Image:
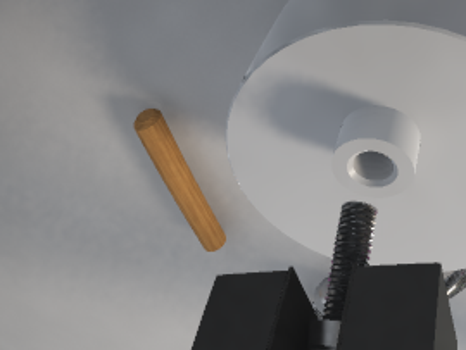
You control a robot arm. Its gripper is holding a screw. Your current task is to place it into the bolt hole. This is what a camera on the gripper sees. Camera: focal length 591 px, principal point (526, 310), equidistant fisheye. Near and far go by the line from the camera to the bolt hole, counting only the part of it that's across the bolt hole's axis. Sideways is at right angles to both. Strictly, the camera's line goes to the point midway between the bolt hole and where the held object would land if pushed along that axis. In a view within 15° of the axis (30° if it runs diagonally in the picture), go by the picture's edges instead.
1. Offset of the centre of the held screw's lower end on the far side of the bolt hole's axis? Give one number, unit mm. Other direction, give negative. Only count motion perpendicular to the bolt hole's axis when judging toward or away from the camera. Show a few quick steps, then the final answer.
Tip at (360, 207), bolt hole at (372, 169)
Gap along the axis ≈ 8.0 mm
Pushed straight in, it lands at (368, 171)
Its miss has a component of 2.4 px away from the camera
Scale that way ≈ 4.14 px/mm
Offset = 2.4 / 4.14 = 0.6 mm
Answer: 0.6

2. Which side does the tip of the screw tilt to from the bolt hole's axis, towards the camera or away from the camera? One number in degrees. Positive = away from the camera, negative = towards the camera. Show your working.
If it were straight, the screw would be seen about 51° from end-on
It's seen about 70° from end-on
Its tail end leans 70 - 51 = 19° away from the camera, so its tip points towards the camera
Answer: -19
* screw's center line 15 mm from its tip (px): (343, 301)
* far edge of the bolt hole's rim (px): (369, 183)
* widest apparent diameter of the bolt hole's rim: 42 px
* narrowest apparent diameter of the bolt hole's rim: 29 px
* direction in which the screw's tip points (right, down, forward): [0.09, -0.97, 0.21]
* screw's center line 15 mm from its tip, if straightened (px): (343, 288)
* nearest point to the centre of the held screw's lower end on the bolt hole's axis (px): (364, 206)
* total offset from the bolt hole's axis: 0.8 mm
